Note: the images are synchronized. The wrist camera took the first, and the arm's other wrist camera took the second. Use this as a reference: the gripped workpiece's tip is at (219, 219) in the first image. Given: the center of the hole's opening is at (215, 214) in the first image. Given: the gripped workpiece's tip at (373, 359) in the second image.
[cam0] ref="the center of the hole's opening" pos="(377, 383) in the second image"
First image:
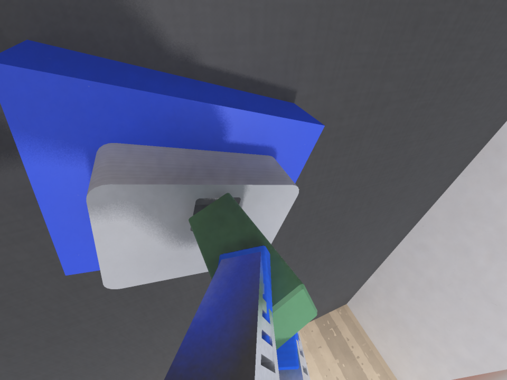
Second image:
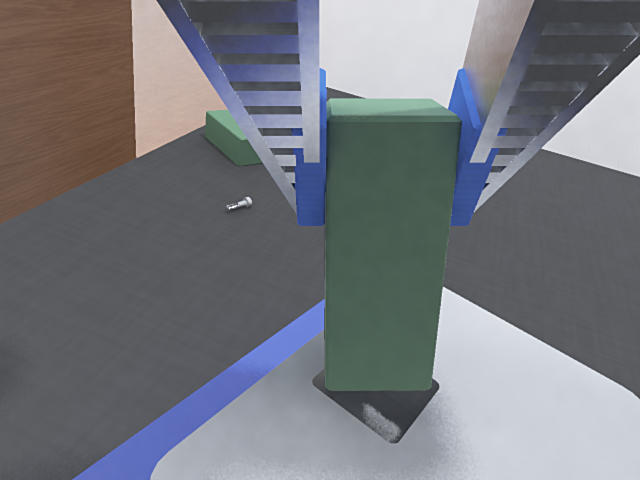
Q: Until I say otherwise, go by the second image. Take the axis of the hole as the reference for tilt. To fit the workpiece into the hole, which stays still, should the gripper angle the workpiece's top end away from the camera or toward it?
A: Angle the top end 5.5 degrees toward the camera.

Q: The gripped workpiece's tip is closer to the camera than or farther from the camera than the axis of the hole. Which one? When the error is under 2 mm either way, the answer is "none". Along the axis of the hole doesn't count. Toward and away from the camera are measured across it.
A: none

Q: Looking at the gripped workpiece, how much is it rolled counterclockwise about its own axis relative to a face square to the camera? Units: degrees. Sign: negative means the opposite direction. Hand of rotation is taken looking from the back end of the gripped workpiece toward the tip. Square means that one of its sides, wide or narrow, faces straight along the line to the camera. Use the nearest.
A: 7.7

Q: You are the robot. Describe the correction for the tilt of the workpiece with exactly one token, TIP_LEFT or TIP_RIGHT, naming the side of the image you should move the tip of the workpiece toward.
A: TIP_LEFT

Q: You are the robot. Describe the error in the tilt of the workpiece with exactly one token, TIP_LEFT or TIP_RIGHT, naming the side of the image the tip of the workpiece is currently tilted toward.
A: TIP_RIGHT
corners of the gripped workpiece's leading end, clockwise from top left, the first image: (189, 218), (227, 193), (244, 220), (211, 243)
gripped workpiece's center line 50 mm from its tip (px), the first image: (264, 295)
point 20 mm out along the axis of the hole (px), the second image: (397, 326)
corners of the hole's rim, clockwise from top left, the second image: (308, 382), (363, 333), (442, 384), (394, 447)
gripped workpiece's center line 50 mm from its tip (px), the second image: (383, 164)
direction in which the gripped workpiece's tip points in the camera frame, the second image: [0.00, 0.92, 0.40]
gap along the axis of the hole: 6.7 mm
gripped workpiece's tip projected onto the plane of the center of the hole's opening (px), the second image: (367, 377)
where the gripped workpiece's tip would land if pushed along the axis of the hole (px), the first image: (215, 210)
